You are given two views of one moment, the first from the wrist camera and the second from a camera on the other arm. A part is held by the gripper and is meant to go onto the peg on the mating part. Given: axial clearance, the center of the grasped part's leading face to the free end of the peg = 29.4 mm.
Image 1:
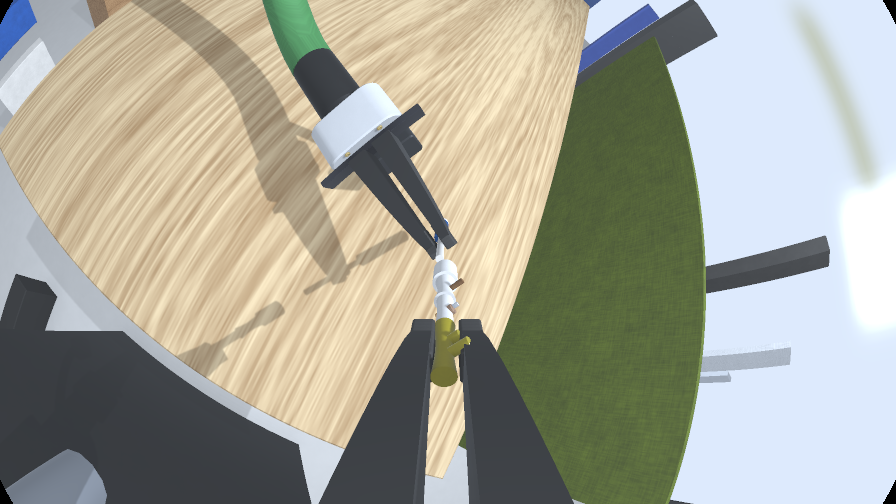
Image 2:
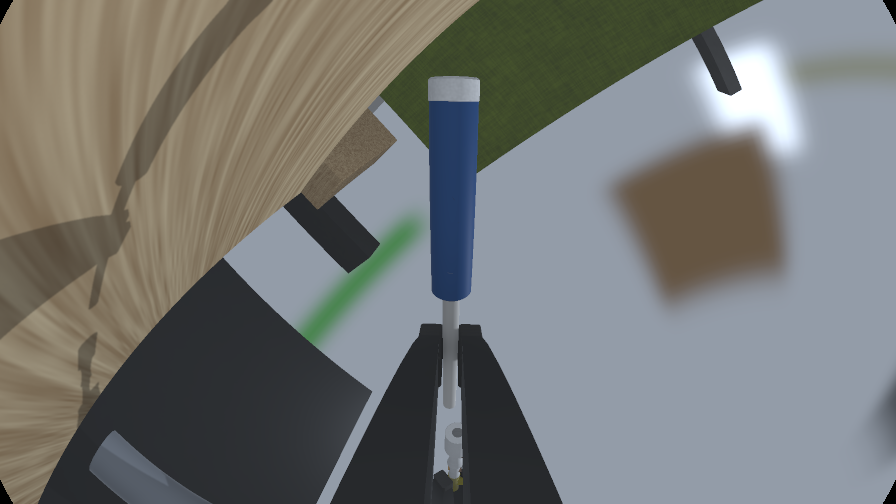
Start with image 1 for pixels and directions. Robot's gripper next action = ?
Shift the part 4 mm to the left and 3 mm away from the viewer. Then guide it straight on.
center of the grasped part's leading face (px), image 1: (445, 270)
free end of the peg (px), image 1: (439, 259)
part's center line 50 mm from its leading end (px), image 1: (444, 309)
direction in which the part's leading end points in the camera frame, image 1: [0.00, -0.29, 0.96]
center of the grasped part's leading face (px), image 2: (457, 432)
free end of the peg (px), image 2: (449, 403)
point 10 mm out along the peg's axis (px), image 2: (449, 414)
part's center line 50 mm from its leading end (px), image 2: (454, 466)
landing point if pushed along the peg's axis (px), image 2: (459, 402)
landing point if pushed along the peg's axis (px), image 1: (445, 255)
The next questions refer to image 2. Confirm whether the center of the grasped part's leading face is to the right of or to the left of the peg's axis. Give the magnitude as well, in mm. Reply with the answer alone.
right, 5 mm
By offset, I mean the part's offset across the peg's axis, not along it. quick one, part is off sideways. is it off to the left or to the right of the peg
to the right
